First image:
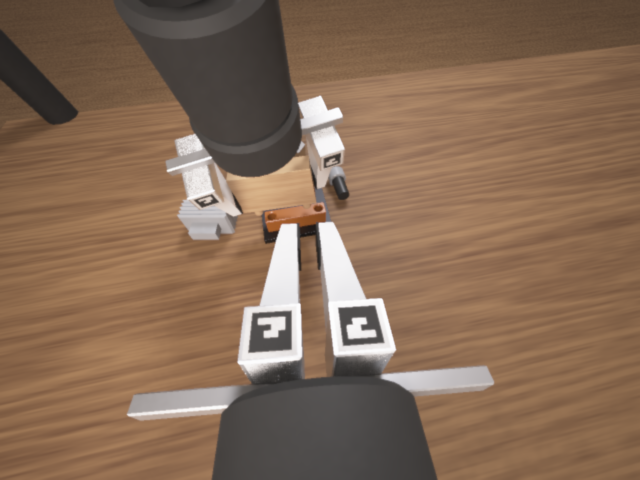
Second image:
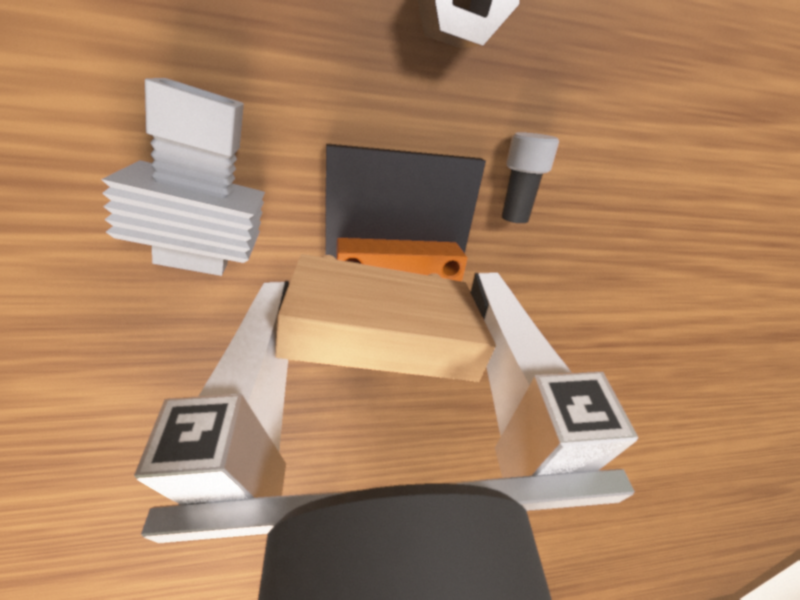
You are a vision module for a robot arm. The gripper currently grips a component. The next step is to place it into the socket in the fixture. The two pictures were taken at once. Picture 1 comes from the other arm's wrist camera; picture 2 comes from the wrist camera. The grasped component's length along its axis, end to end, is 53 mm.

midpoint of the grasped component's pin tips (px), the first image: [283, 209]
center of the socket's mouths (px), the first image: [295, 211]
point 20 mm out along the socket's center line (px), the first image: [293, 198]
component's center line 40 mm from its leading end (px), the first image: [272, 179]
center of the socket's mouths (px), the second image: [403, 268]
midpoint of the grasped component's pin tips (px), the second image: [381, 271]
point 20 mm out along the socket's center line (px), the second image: [412, 290]
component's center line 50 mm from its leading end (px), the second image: [387, 345]
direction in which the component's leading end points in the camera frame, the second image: [-0.08, -0.53, 0.84]
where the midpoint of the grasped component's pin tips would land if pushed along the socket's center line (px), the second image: [380, 265]
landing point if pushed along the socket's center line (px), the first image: [283, 213]
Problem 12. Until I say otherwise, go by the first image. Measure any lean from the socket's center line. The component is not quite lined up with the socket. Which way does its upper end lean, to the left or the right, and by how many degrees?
To the left, 5.6°
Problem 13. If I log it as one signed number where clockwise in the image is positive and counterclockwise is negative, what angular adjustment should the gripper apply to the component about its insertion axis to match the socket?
-6.6°
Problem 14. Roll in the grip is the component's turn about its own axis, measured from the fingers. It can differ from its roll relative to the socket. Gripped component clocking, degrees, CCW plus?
-13.5°
